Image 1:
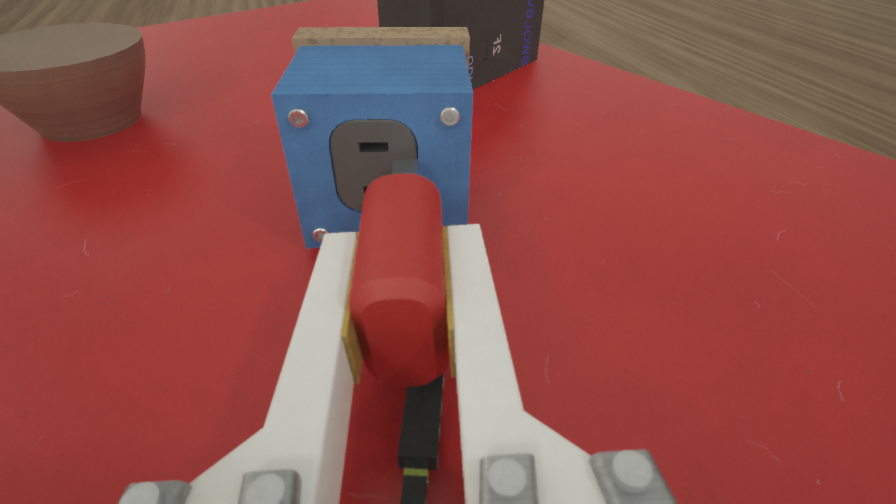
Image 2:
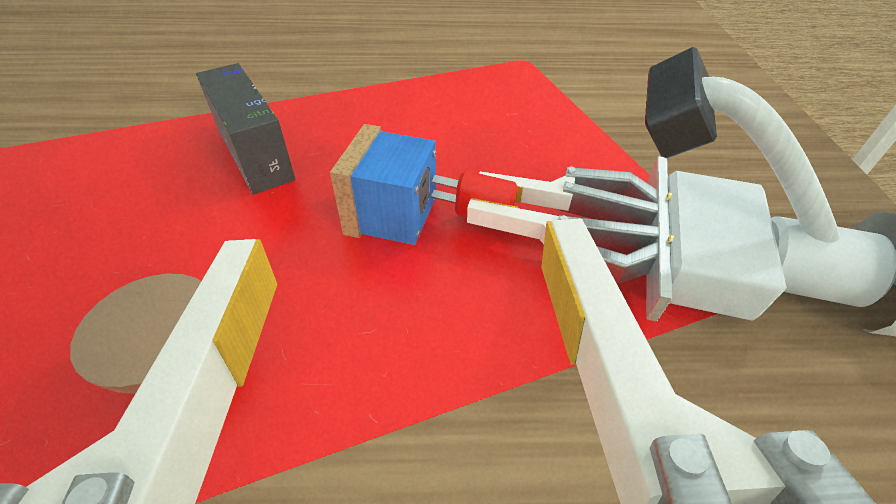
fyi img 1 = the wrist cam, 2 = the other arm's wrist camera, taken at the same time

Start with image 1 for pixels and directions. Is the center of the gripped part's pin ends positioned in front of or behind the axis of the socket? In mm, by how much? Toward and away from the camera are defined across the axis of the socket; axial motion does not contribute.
Behind, 1.5 mm

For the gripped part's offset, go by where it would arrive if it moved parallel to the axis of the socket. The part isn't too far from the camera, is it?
Yes, it is.

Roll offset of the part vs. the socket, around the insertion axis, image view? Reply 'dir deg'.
ccw 3.0

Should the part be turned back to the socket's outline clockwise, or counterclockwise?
clockwise

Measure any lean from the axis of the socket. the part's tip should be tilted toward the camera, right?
no

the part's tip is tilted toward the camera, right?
yes

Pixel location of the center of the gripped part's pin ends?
(408, 182)

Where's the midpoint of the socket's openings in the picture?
(375, 169)

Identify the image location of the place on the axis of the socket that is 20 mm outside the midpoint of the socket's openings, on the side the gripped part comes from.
(369, 213)

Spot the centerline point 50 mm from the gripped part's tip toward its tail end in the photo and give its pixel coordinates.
(402, 337)

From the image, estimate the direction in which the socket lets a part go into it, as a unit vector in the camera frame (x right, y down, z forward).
[-0.05, -0.63, 0.77]

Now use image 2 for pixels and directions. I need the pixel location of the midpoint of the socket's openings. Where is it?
(424, 190)

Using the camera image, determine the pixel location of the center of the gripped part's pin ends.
(432, 186)

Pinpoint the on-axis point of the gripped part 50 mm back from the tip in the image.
(510, 204)

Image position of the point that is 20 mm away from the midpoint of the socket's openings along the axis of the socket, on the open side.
(456, 196)

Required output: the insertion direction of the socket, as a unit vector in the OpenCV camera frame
[-0.97, -0.20, 0.17]

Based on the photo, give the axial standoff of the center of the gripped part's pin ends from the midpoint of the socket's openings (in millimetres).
2.3 mm

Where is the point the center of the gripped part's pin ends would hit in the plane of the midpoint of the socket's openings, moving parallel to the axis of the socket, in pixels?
(428, 185)

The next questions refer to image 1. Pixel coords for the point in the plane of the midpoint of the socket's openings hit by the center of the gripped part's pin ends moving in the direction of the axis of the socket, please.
(408, 177)

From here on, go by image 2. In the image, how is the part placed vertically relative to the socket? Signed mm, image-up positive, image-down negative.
+3.5 mm

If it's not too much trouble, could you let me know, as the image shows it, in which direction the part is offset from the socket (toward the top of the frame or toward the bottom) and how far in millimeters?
Toward the top of the frame, 3.5 mm
